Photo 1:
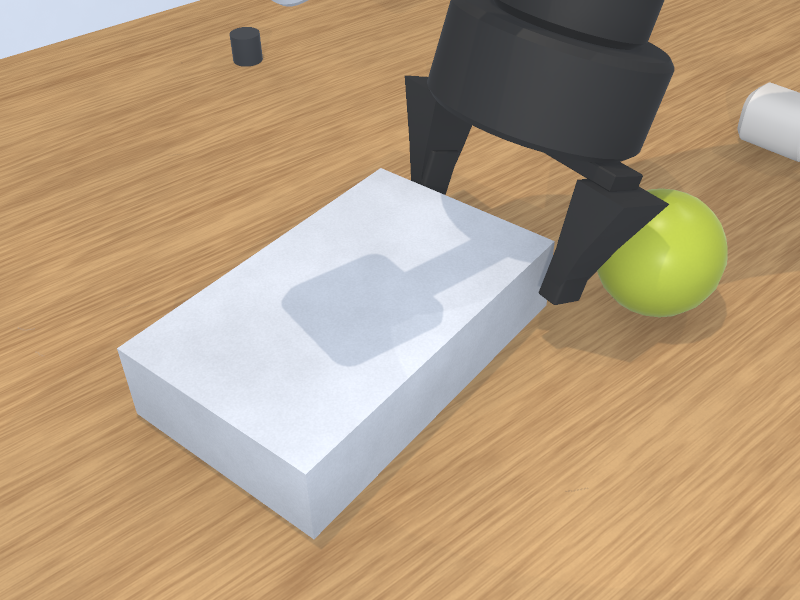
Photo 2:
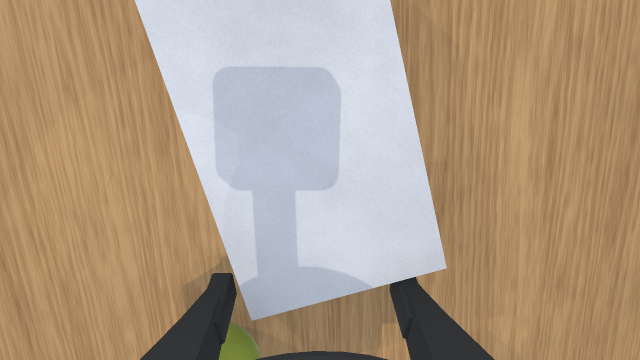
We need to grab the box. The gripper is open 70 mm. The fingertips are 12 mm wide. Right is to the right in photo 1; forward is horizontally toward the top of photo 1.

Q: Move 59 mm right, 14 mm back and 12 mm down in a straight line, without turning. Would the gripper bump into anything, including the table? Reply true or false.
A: true
